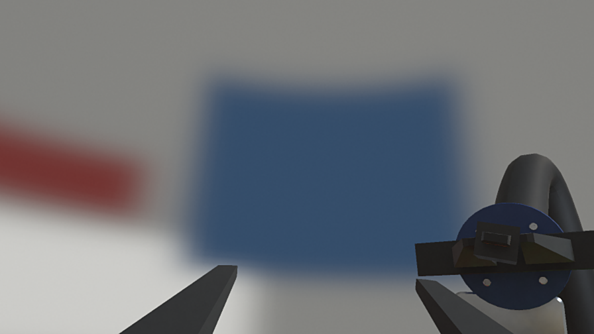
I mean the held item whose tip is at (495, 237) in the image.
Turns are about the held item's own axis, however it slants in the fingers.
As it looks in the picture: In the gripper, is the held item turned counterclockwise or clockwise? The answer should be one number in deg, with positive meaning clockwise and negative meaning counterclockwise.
13.9

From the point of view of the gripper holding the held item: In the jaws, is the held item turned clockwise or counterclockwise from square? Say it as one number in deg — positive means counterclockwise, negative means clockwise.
13.9
